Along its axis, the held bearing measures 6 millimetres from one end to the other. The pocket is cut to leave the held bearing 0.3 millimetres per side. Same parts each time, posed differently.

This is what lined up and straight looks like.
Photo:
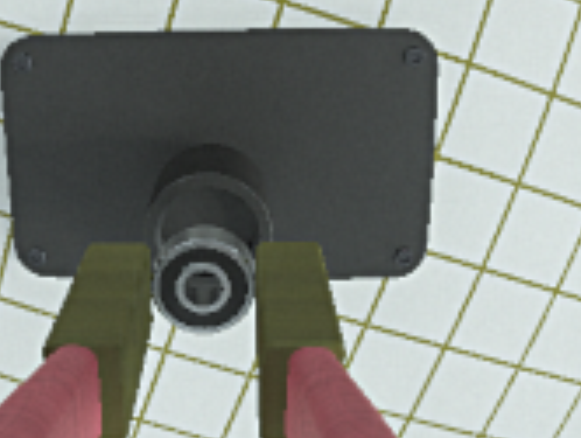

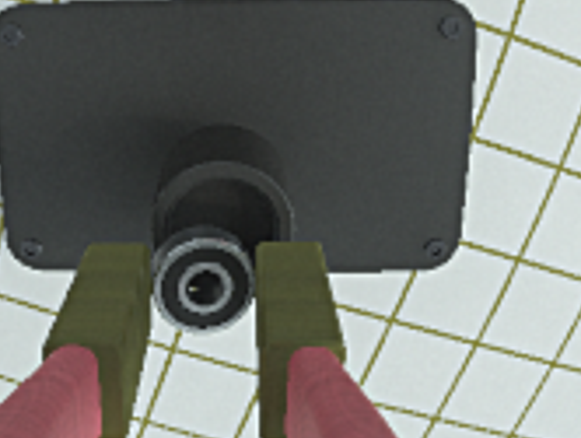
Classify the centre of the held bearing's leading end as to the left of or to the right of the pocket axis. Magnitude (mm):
3 mm left
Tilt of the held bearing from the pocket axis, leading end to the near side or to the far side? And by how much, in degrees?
4° to the far side
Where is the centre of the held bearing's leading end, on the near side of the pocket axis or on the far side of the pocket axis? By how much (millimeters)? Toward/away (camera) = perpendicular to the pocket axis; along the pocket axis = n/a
7 mm to the far side
